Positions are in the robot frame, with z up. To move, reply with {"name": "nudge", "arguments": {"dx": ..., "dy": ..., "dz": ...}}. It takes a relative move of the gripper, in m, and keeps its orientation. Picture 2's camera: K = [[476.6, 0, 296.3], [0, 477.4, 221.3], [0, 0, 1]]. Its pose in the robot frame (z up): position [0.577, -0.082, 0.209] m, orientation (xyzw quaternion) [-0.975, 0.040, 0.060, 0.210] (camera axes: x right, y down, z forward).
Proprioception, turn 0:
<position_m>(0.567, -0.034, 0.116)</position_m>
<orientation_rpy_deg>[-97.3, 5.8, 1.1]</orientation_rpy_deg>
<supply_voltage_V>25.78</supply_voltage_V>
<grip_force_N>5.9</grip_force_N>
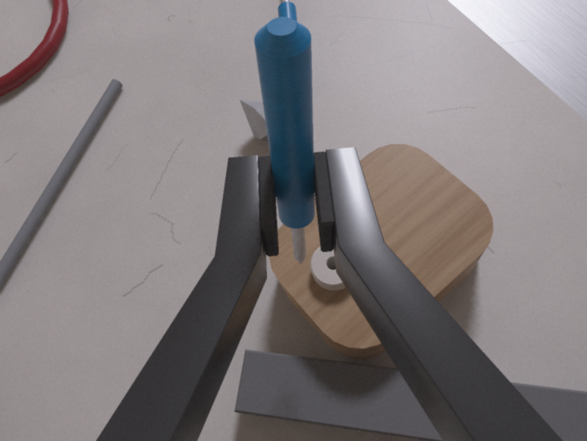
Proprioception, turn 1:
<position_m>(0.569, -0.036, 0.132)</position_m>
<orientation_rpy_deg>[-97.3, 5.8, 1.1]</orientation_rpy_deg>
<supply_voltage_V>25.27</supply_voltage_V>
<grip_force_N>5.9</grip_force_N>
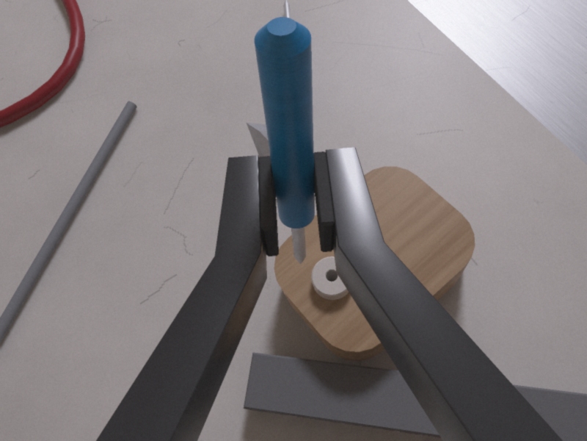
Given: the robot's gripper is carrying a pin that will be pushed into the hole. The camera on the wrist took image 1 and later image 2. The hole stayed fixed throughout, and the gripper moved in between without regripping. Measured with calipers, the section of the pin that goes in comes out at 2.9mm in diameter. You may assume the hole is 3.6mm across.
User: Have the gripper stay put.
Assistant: {"name": "nudge", "arguments": {"dx": 0.000, "dy": 0.000, "dz": 0.000}}

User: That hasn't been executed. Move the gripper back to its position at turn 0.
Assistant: {"name": "nudge", "arguments": {"dx": -0.002, "dy": 0.002, "dz": -0.016}}
